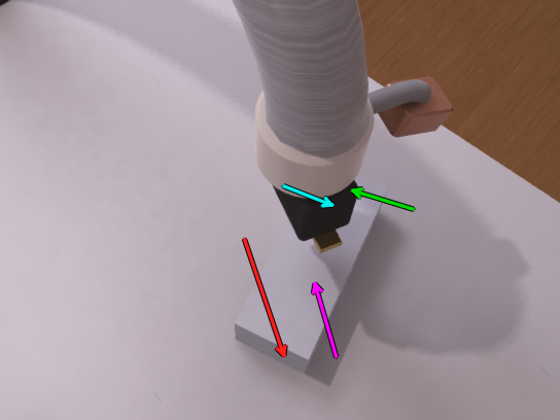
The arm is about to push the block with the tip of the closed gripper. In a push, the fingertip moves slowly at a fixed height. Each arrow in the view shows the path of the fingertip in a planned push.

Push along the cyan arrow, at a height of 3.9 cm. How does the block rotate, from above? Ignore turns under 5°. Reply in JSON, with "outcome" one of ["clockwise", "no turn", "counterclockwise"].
{"outcome": "clockwise"}
